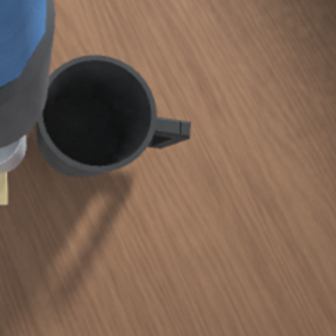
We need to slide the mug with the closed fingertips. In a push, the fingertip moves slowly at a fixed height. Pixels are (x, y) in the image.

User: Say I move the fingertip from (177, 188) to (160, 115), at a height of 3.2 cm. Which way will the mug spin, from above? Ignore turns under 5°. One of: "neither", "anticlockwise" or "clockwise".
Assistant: anticlockwise
